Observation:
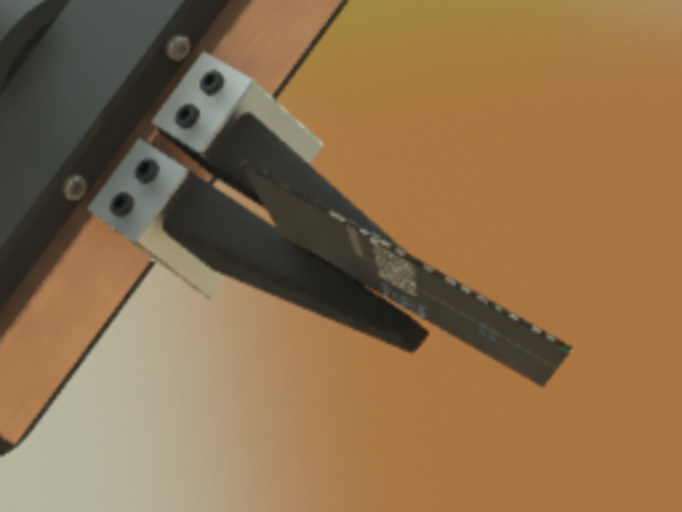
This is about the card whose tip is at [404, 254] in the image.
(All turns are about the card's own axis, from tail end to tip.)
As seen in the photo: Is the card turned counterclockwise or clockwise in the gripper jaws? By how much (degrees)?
5.9° counterclockwise

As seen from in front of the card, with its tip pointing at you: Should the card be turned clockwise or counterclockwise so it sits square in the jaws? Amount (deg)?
5.9° clockwise

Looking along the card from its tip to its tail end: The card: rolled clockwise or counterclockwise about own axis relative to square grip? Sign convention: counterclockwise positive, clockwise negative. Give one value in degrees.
+5.9

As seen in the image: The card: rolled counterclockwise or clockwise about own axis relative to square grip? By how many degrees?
5.9° counterclockwise
